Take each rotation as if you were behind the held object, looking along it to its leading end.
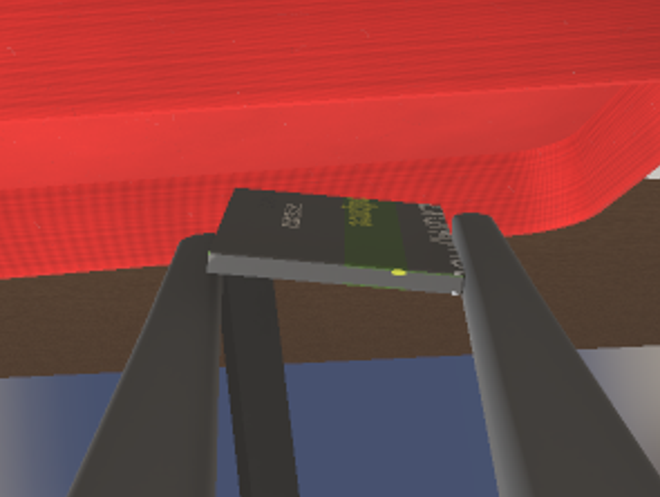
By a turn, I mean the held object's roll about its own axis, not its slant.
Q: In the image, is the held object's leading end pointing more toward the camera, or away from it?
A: Away
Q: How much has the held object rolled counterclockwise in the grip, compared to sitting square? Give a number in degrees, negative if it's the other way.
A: -9
